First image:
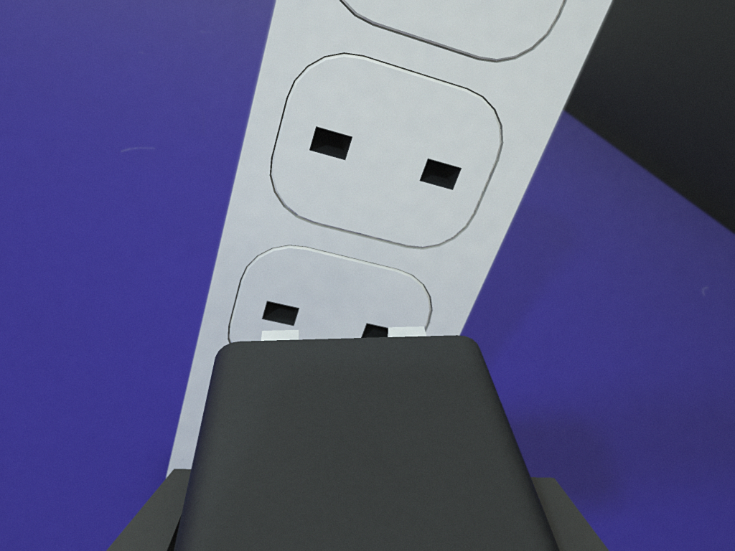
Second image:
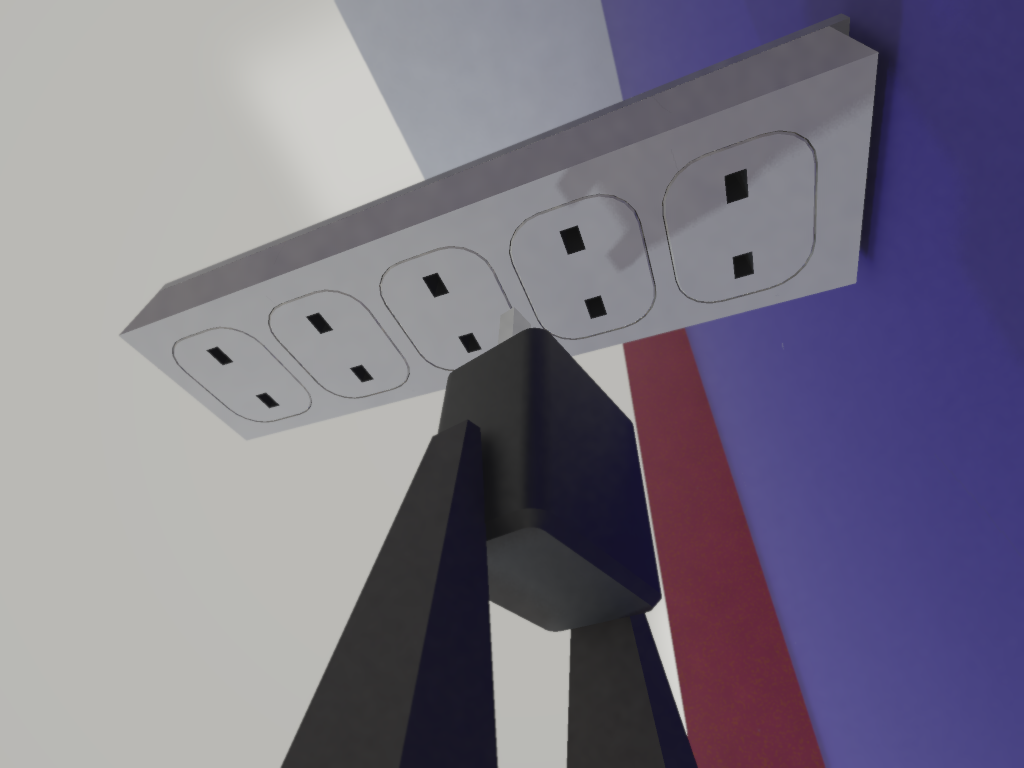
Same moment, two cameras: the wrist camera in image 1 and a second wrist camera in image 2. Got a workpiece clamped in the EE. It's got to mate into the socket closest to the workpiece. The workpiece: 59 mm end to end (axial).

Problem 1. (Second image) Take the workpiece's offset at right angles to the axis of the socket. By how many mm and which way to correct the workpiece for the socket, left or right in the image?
11.3 mm right
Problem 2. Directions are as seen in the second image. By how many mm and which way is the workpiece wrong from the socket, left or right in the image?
11.3 mm left
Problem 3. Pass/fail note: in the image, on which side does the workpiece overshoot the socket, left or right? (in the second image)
Left
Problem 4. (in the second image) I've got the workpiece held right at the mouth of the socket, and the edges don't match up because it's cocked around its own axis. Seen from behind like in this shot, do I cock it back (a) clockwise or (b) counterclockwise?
a
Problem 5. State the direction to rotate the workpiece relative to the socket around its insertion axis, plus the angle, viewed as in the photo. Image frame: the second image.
clockwise, 16°
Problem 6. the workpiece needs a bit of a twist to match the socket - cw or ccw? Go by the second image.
cw
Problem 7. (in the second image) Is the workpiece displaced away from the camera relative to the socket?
Yes
